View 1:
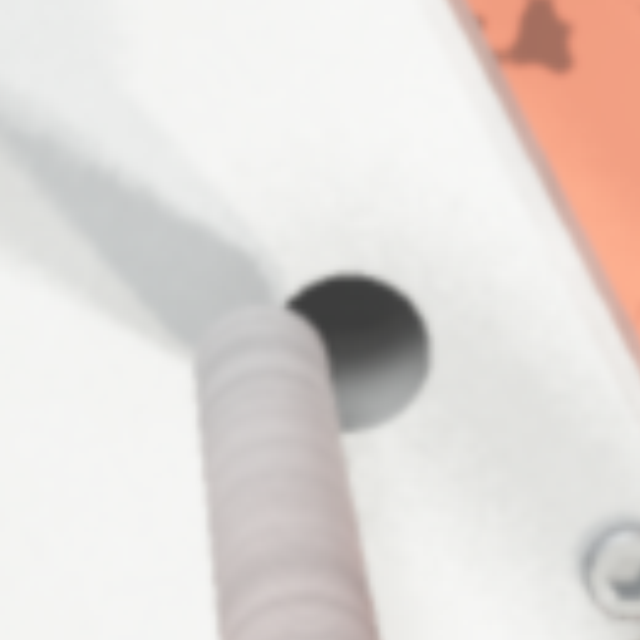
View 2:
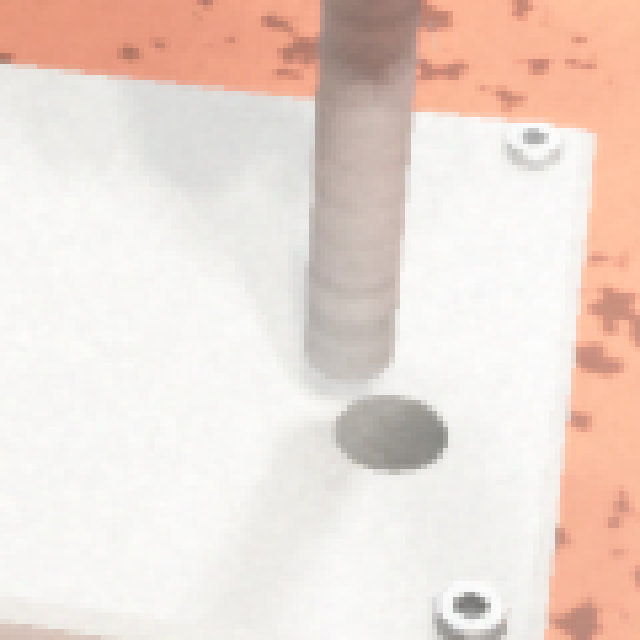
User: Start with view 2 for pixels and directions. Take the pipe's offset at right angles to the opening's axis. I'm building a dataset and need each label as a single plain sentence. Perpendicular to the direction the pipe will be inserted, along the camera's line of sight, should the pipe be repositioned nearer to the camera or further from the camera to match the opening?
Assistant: It should be repositioned nearer to the camera.
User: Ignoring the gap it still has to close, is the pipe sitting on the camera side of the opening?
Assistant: No
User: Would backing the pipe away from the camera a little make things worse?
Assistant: Yes
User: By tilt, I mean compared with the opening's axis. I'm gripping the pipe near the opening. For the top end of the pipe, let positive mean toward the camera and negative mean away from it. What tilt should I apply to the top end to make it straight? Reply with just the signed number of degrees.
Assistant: -6
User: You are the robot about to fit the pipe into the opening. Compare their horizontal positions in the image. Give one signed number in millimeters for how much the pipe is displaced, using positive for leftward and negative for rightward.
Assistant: +4 mm
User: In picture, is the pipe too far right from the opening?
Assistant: No
